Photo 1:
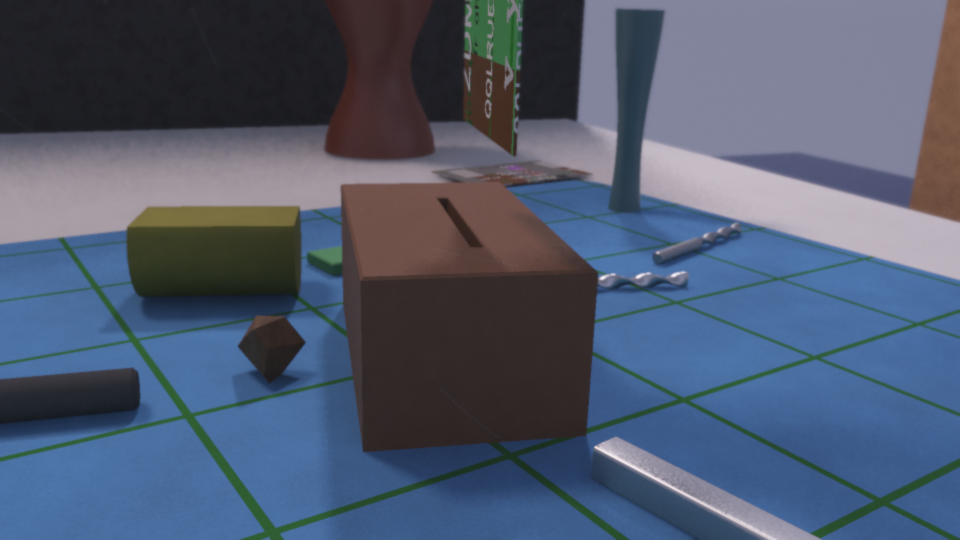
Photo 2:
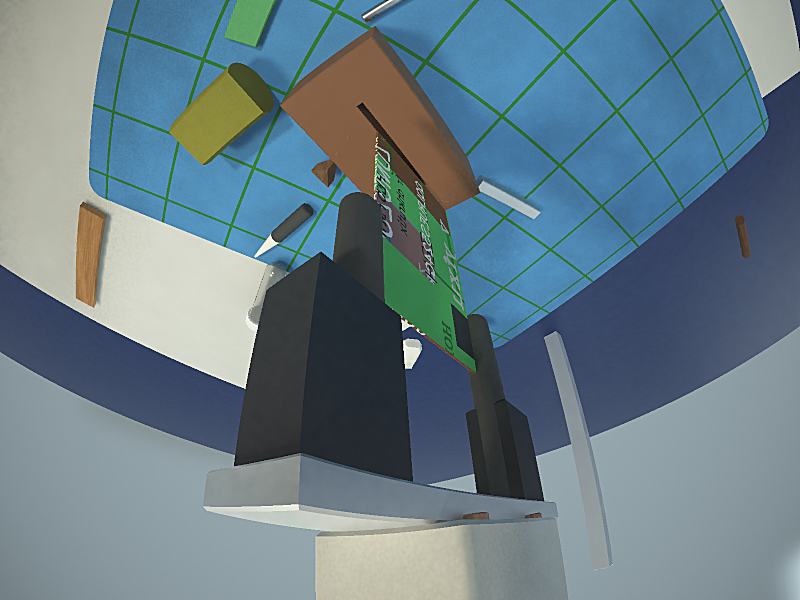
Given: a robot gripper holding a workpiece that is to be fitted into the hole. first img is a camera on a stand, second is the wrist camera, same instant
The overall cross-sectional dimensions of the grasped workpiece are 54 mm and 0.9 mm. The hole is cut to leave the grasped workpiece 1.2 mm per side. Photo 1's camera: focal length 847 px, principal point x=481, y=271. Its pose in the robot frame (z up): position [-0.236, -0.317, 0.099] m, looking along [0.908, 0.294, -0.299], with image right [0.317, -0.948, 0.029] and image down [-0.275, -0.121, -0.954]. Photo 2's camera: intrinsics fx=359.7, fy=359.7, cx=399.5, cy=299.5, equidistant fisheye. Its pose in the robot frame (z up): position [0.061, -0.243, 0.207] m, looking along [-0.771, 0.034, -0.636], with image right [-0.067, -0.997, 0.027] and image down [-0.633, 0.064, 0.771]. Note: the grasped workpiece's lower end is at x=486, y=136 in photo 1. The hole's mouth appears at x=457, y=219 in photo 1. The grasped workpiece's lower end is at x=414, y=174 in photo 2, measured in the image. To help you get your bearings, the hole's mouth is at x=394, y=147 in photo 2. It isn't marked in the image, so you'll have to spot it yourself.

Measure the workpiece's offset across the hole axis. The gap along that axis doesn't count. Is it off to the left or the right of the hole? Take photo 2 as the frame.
right
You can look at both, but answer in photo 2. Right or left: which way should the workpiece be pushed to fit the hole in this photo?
It should be pushed to the left.
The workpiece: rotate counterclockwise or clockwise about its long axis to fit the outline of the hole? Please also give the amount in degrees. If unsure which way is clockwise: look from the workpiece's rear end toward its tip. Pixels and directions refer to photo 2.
2 degrees clockwise
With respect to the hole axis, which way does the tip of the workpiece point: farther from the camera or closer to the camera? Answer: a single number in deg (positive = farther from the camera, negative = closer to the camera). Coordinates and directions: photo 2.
-2
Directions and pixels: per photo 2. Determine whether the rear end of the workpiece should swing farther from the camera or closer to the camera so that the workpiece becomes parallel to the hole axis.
closer
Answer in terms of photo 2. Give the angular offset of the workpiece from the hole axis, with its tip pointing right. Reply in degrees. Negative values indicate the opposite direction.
0
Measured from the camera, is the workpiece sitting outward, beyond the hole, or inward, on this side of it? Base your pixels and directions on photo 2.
Outward
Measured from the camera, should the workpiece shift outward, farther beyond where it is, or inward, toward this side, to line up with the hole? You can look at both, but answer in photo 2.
Inward
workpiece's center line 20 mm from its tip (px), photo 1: x=489, y=58
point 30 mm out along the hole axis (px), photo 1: x=460, y=110
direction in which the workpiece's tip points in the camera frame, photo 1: [-0.03, 0.94, 0.33]
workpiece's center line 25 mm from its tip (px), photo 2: x=418, y=208
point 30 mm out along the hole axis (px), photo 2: x=395, y=177
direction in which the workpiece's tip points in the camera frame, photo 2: [-0.04, -0.79, 0.61]
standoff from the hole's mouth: 24.2 mm
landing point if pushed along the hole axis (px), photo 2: x=411, y=150
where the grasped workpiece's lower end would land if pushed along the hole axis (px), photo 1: x=484, y=224
